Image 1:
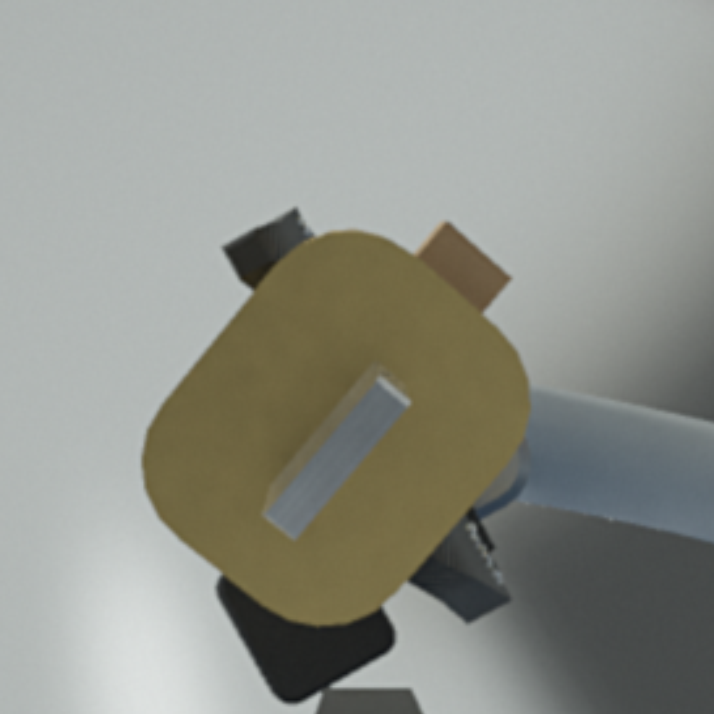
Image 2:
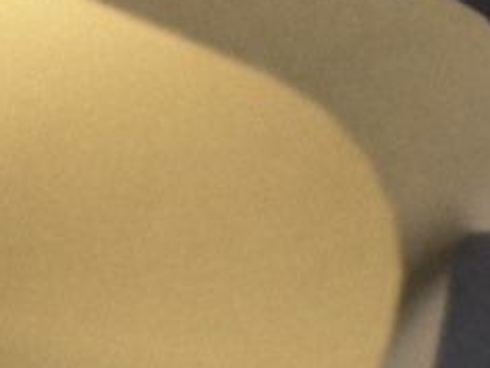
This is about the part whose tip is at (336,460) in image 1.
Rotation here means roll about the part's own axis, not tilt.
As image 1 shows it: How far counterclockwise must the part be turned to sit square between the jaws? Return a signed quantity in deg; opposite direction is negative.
-21
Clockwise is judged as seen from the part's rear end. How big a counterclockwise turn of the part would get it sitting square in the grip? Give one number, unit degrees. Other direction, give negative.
21
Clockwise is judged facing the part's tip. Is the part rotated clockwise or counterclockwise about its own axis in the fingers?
counterclockwise
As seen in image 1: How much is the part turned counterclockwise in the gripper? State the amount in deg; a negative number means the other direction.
21
